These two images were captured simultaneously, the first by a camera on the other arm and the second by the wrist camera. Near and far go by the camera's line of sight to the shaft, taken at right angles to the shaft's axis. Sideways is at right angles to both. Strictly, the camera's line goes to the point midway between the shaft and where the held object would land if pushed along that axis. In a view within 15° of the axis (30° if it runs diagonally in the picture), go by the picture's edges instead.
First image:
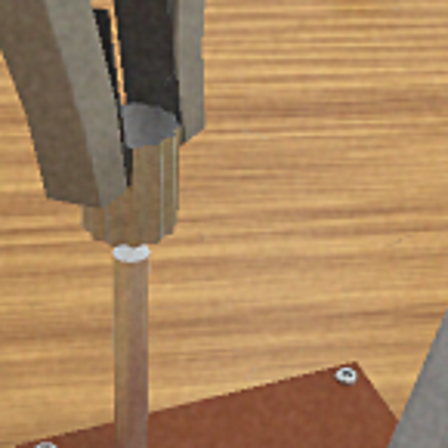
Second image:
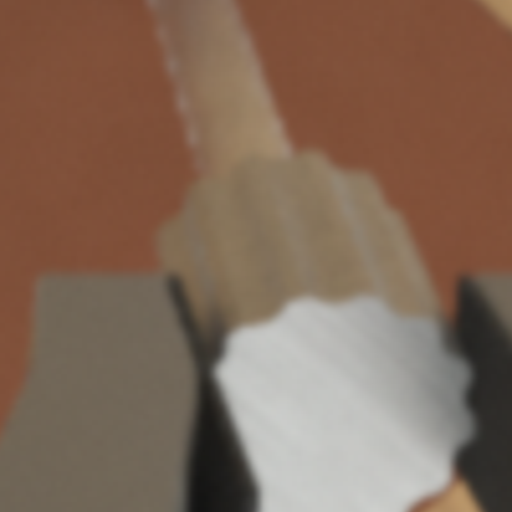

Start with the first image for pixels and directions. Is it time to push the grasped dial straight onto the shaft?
Yes. It's lined up and straight, so guide it straight on.
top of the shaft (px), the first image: (131, 251)
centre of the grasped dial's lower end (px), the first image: (130, 221)
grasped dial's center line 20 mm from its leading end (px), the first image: (130, 132)
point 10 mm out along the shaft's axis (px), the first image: (131, 209)
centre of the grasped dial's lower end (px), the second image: (278, 267)
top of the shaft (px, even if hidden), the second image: (265, 224)
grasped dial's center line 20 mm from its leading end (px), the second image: (326, 408)
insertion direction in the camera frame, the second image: [0.01, -0.48, 0.88]
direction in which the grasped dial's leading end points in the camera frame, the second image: [0.01, -0.48, 0.88]
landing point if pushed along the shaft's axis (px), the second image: (264, 223)
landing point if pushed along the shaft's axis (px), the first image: (130, 252)
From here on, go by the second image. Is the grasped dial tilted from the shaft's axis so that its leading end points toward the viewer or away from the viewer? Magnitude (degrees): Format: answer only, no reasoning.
toward, 0.1°
